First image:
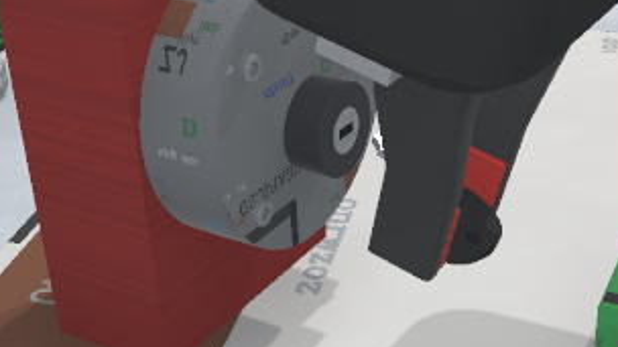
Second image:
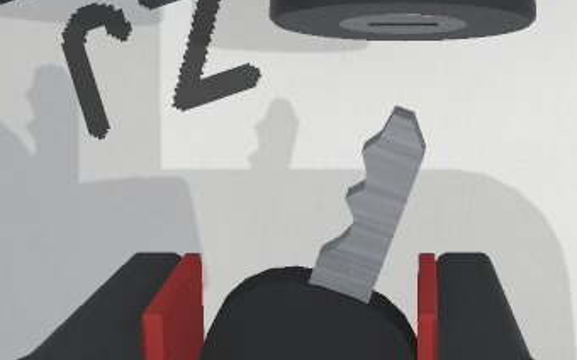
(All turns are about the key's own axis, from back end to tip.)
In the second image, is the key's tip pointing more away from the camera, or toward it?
Toward
